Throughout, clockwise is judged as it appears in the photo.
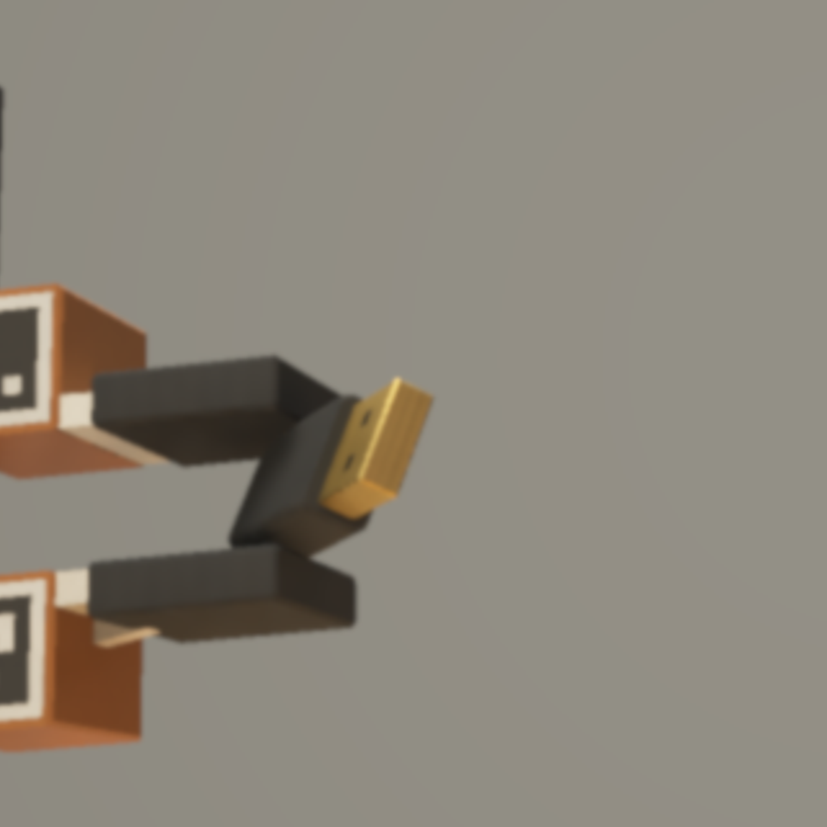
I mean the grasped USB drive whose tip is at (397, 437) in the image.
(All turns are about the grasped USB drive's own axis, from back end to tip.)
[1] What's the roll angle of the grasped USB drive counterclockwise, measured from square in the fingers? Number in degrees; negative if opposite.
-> -21

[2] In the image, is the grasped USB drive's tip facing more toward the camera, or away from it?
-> toward

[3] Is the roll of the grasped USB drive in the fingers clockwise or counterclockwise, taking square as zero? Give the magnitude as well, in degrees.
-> clockwise, 21 deg
